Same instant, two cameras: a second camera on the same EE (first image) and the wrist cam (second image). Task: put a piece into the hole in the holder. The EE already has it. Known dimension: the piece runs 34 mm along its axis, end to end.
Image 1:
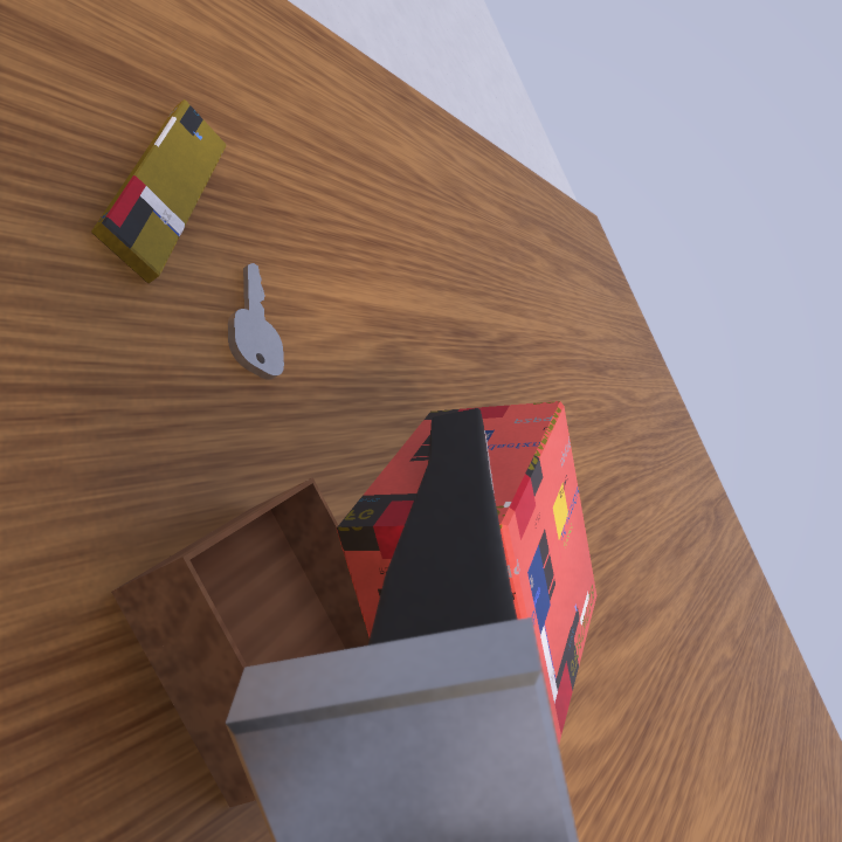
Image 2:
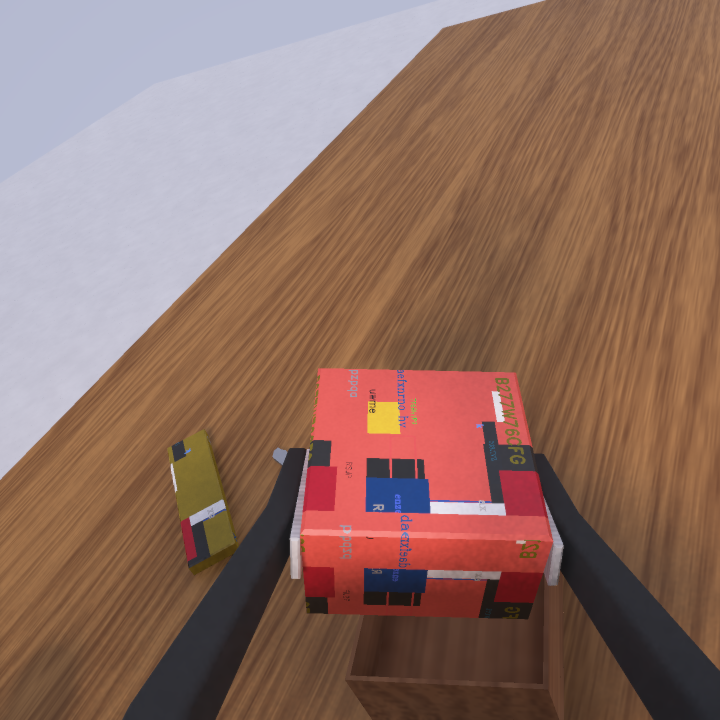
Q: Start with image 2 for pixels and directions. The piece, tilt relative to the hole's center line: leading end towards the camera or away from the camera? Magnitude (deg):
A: 10 deg away
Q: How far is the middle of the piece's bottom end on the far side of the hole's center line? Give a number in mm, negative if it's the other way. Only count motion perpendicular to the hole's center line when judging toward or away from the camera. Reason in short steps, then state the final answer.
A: Image 2: leading end at [413, 526], hole at [452, 591]
Image 1: leading end at [414, 566], hole at [310, 612]
Let g be the gap along the axis, d the offset away from image 2's camera, and s the offset to the right in image 2
s ≈ -2.5 mm
In image 2 it looks 19.5 mm out along the axis: 0.59 g + 0.8 d + 0.01 s = 19.5
In image 1 it looks -1.0 mm across the axis (down is positive): -0.67 d + 0.75 s = -1.0
Solving: g = 34.9 mm, d = -1.3 mm
Answer: -1.3
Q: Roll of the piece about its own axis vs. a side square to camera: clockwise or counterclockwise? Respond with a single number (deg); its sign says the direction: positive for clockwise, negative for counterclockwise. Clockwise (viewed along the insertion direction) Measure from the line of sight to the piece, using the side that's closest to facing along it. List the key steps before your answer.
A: Across its leading end, its midline runs from [318, 523] to [508, 528]
Square to the camera, that would run from [319, 515] to [509, 537]
So it's rolled about 6° counterclockwise
Answer: -6
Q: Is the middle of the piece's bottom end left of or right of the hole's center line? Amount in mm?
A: 2.5 mm left
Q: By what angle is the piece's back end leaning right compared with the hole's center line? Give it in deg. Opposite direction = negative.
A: 18
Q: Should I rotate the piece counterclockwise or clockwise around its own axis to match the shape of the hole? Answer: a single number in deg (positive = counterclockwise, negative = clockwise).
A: -11
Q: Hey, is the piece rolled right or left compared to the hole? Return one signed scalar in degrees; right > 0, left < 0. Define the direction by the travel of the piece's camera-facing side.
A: 11
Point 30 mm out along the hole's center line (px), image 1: [405, 574]
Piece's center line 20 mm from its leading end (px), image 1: [497, 566]
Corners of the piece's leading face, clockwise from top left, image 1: [426, 416], [469, 593], [399, 738], [336, 528]
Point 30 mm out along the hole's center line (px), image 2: [424, 529]
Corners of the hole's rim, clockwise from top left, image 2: [385, 522], [545, 514], [542, 684], [350, 675]
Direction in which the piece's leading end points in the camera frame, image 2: [-0.01, 0.76, 0.65]
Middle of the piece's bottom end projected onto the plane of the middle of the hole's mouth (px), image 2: [446, 597]
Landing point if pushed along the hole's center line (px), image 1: [303, 611]
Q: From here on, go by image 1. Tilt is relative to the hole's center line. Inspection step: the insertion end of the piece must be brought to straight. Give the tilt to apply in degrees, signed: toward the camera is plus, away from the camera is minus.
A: -5°
